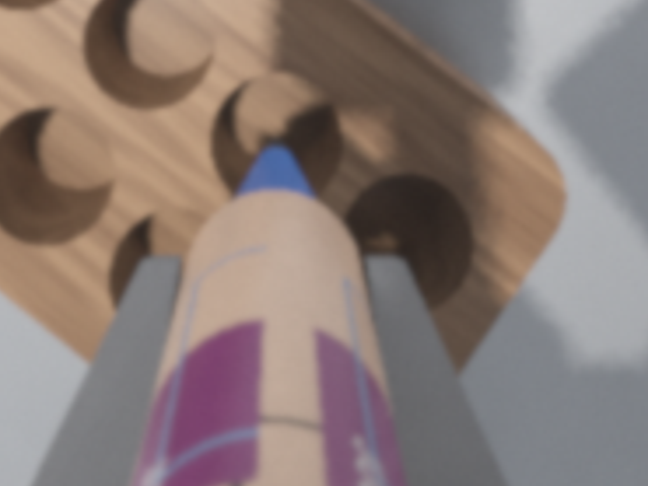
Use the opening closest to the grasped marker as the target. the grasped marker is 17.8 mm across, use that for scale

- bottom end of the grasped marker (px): (276, 142)
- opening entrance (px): (276, 141)
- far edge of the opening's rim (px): (276, 211)
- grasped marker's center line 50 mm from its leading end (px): (272, 326)
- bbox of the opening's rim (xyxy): [209, 73, 343, 211]
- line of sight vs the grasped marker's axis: 17.7°
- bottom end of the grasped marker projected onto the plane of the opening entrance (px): (276, 142)
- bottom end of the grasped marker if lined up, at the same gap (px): (276, 142)
